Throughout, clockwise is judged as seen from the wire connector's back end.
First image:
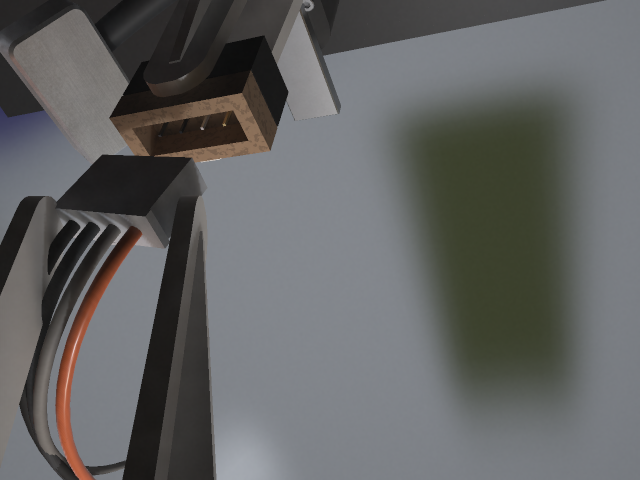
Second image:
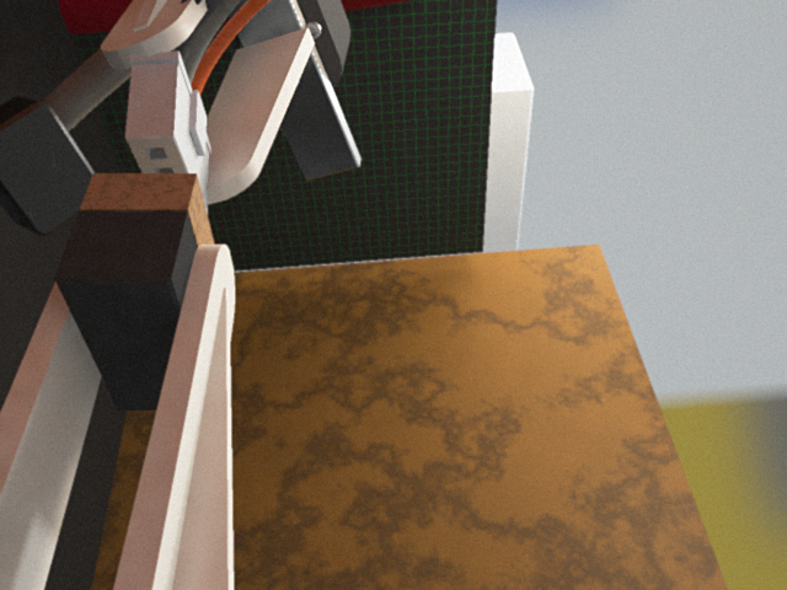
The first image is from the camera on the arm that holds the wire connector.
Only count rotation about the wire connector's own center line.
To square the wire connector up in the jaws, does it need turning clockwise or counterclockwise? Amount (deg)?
18° clockwise

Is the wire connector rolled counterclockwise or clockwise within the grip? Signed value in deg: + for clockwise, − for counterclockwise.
-18

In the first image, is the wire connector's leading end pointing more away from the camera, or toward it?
Away
